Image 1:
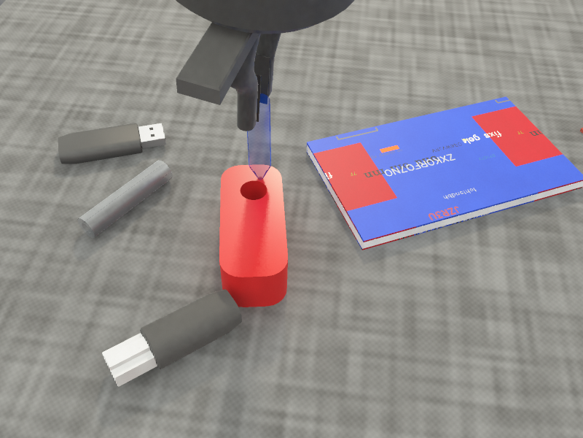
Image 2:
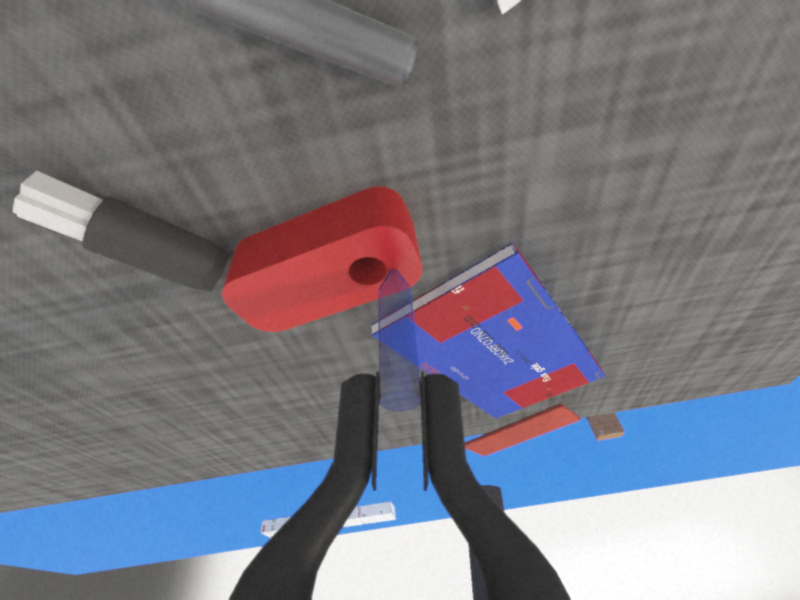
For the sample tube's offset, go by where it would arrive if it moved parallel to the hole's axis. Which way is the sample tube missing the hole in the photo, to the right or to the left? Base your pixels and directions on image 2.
It's missing it to the right.

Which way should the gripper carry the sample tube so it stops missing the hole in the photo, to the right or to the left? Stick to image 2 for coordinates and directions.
It should carry it to the left.

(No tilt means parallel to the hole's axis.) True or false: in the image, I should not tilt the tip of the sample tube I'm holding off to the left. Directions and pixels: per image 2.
False
